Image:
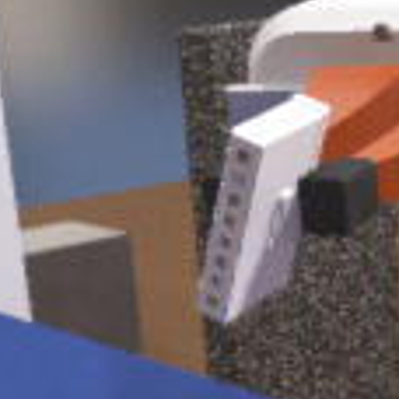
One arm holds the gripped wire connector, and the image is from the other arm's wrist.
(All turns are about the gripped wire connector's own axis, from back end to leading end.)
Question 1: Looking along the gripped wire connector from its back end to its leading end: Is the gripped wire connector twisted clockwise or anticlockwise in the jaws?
Anticlockwise

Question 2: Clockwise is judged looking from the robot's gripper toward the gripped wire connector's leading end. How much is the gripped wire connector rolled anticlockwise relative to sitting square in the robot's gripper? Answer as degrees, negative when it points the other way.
22

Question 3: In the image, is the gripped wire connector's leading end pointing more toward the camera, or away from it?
Toward

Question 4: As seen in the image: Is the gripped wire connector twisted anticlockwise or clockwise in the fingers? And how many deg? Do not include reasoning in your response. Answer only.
22 deg clockwise

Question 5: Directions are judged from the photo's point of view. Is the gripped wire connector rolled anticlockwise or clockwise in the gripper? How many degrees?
22 deg clockwise
